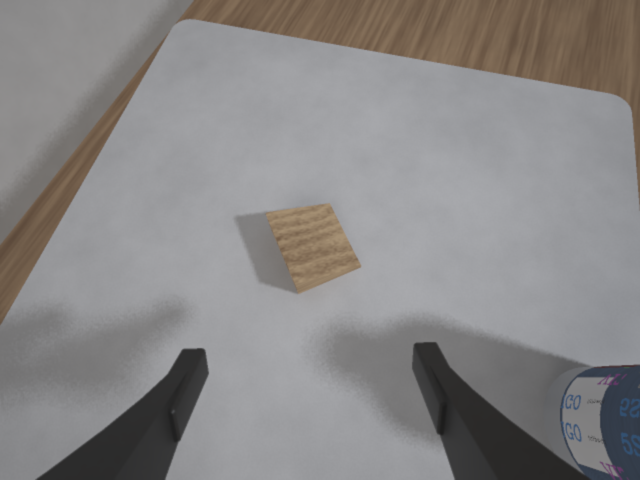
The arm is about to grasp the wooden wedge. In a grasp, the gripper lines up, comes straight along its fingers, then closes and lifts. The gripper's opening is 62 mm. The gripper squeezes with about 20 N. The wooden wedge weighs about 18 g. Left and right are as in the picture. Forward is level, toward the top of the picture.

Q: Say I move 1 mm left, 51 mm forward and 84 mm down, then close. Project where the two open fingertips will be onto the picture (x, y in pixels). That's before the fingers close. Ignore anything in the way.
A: (261, 274) and (367, 271)

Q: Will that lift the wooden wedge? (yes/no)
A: no

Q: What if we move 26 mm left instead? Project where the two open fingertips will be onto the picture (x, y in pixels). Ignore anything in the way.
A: (123, 361) and (326, 355)

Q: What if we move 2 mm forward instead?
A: (208, 353) and (411, 347)

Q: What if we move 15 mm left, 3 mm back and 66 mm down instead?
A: (218, 373) and (349, 369)

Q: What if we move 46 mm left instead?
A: (57, 361) and (260, 355)

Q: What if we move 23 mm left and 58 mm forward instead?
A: (163, 192) and (333, 188)

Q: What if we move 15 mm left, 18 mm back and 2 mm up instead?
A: (145, 427) and (366, 421)

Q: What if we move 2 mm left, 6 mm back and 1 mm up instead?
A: (199, 383) and (409, 377)

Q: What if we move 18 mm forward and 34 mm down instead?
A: (238, 317) and (388, 313)
